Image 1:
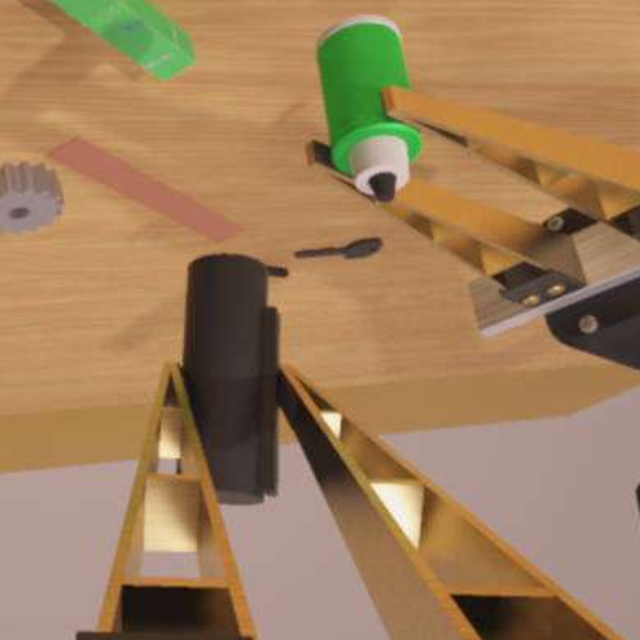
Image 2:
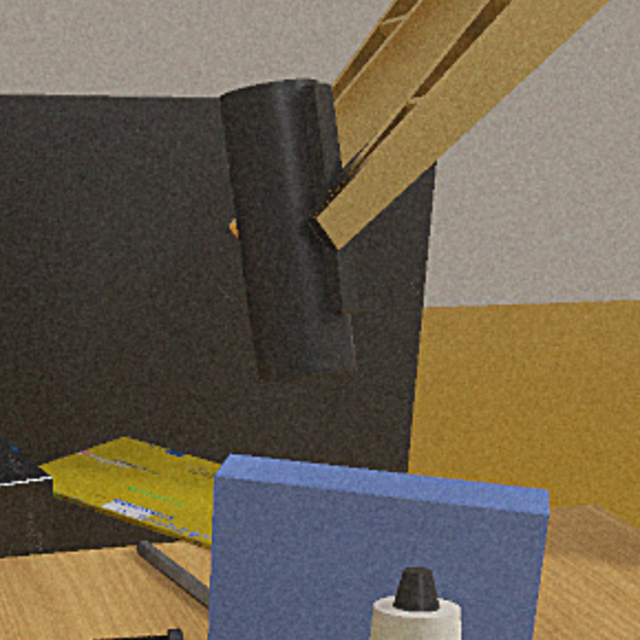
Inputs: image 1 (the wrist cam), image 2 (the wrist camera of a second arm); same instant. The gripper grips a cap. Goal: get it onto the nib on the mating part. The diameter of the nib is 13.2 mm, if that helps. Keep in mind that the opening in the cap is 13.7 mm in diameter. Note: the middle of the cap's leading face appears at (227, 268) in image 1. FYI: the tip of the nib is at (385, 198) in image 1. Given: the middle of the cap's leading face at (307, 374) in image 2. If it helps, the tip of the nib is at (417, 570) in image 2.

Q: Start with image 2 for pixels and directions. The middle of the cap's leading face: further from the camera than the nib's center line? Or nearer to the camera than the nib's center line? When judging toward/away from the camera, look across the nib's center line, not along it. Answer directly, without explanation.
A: further
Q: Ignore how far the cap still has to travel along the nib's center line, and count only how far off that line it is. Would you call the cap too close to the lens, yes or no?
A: No
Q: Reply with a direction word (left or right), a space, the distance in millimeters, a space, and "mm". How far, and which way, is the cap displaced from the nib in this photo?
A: left 17.3 mm
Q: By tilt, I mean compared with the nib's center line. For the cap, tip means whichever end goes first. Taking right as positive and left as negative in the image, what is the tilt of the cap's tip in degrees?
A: 9°
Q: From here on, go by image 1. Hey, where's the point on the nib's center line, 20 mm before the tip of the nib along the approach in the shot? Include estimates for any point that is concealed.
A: (399, 273)
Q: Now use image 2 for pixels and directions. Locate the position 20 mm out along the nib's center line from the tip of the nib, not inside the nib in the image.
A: (421, 427)
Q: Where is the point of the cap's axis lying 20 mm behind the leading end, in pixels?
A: (290, 255)
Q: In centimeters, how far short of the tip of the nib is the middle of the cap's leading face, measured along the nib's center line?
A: 2.47 cm
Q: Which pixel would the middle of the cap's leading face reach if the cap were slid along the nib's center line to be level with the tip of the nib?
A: (304, 518)
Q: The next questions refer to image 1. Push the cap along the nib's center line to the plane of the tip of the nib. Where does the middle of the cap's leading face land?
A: (220, 172)
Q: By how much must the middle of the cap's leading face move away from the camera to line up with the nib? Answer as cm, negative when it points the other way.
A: +1.95
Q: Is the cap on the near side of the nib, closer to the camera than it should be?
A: Yes
